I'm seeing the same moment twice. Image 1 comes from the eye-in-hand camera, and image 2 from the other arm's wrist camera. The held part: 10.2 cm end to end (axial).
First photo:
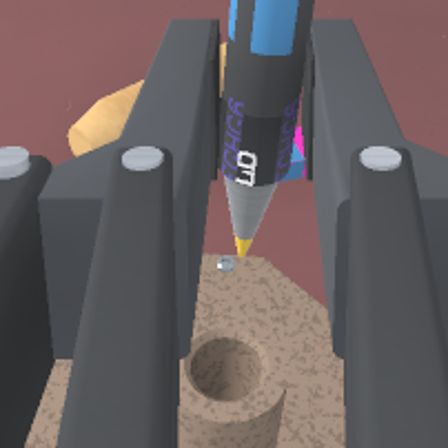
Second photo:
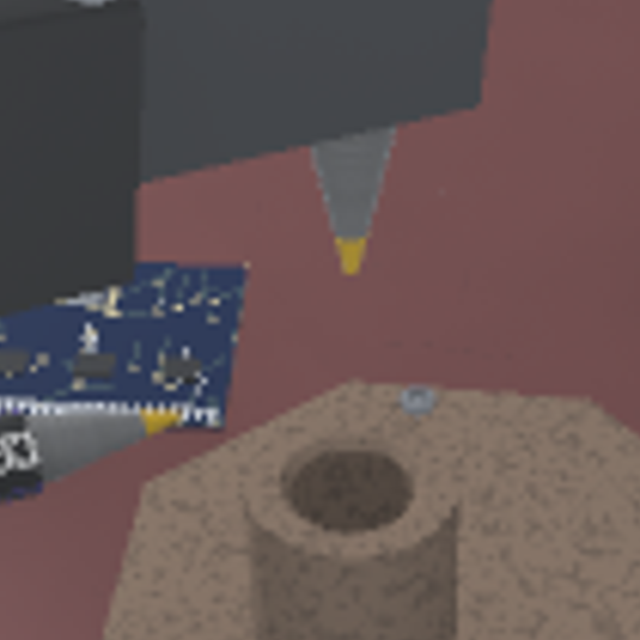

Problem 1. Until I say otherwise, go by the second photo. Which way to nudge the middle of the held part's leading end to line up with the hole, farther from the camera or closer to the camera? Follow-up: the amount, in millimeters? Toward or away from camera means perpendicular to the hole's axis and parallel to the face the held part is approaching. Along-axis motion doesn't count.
0.2 mm farther

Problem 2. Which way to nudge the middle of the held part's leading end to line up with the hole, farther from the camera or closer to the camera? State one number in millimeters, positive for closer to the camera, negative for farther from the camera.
-0.2
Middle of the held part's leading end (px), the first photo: (241, 254)
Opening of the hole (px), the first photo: (226, 363)
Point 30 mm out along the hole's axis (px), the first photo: (238, 265)
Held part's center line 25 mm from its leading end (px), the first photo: (253, 155)
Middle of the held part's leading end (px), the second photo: (351, 272)
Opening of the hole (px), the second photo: (352, 482)
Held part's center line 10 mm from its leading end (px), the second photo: (350, 200)
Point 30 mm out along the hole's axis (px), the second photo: (349, 291)
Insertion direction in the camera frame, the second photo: [-0.04, 0.71, 0.70]
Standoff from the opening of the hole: 32.9 mm
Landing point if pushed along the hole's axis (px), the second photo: (354, 483)
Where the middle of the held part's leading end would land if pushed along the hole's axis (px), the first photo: (228, 363)
